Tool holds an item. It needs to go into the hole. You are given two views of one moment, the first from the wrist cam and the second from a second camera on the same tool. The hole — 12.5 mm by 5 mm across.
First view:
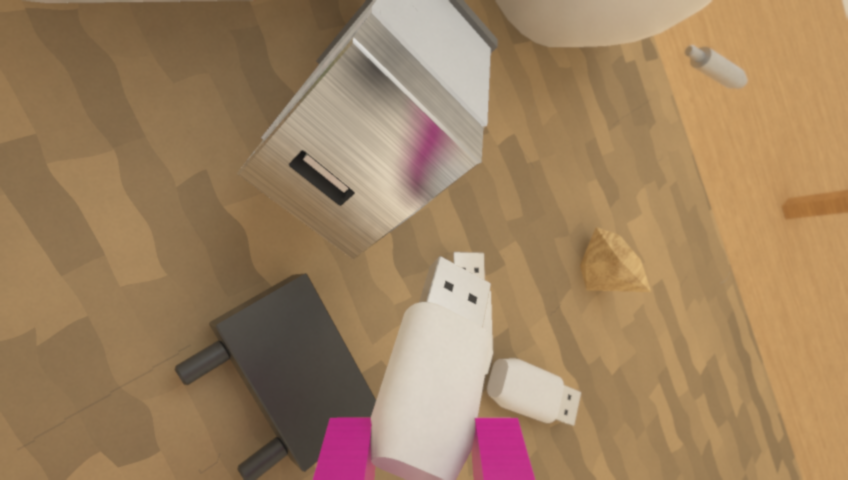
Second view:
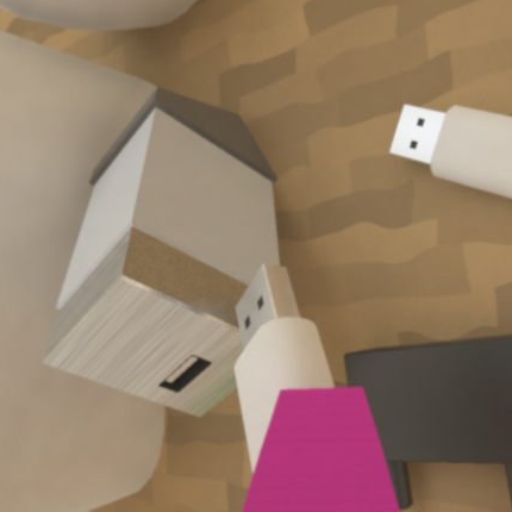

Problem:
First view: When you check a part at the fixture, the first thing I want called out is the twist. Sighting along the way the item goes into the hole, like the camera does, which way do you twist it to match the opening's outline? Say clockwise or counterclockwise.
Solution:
clockwise
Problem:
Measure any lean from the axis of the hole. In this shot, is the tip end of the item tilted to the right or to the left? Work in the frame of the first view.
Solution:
It's tilted to the right.
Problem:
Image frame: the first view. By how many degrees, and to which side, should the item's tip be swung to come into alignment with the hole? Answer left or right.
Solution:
5 degrees, left
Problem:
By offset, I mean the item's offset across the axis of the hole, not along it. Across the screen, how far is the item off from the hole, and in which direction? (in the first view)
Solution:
30.4 mm to the right
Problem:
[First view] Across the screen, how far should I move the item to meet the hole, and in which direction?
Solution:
30.4 mm to the left
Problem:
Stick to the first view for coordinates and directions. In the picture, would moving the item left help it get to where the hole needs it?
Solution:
Yes
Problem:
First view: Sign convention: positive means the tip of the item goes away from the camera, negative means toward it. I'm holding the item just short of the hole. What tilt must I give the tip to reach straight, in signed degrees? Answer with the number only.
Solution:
9
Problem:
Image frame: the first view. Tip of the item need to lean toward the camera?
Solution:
No
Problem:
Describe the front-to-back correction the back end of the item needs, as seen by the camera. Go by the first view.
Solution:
Leaning toward the camera
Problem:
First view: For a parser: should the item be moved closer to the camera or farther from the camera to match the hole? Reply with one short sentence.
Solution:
It should be moved closer to the camera.
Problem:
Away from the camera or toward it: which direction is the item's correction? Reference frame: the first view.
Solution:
Toward the camera.
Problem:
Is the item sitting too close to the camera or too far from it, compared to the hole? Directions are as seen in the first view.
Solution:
Too far
